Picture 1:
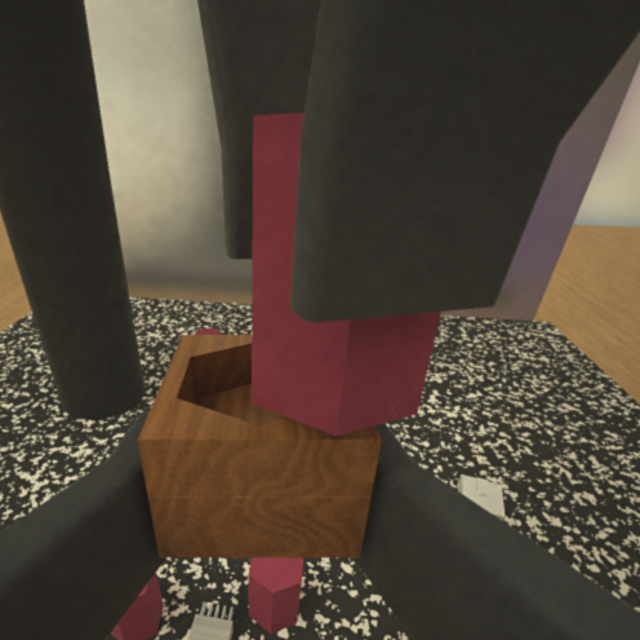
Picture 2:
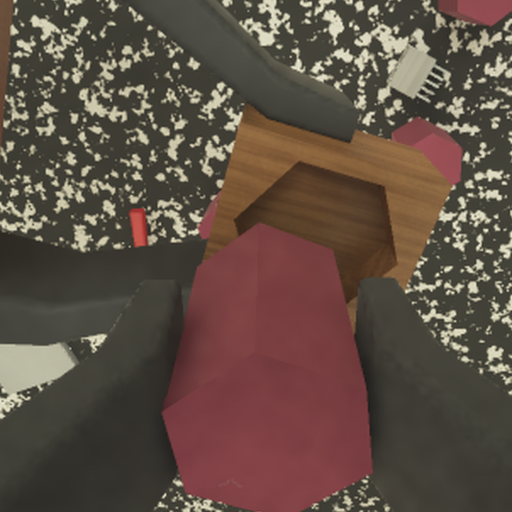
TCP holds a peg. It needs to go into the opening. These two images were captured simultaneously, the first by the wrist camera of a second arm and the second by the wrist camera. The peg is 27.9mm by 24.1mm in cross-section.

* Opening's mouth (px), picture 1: [259, 375]
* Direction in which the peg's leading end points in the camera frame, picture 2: [-0.03, -0.44, 0.90]
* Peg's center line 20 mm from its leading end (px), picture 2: [270, 361]
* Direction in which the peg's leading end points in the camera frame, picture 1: [-0.02, 0.88, 0.48]
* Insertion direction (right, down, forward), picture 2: [-0.01, -0.42, 0.91]
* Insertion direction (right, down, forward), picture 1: [0.00, 0.86, 0.50]

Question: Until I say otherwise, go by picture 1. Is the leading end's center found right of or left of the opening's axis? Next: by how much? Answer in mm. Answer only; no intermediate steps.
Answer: 12.0 mm right

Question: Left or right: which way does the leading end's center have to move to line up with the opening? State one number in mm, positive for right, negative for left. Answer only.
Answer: -12.0
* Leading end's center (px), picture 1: [330, 386]

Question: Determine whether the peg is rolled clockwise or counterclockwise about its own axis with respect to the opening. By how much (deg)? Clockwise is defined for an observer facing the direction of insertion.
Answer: 6° clockwise
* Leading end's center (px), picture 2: [270, 291]
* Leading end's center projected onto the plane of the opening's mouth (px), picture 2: [270, 289]
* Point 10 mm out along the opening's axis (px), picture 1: [259, 320]
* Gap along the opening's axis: 0.8 mm
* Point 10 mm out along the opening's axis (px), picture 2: [321, 268]
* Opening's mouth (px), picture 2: [317, 242]

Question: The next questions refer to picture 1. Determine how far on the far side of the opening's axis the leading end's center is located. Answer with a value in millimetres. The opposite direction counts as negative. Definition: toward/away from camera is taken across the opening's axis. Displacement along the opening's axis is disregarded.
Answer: -4.1
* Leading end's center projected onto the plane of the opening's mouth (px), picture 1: [330, 390]
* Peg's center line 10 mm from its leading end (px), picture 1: [337, 327]

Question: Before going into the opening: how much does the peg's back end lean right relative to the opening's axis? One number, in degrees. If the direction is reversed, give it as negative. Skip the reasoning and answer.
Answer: 1
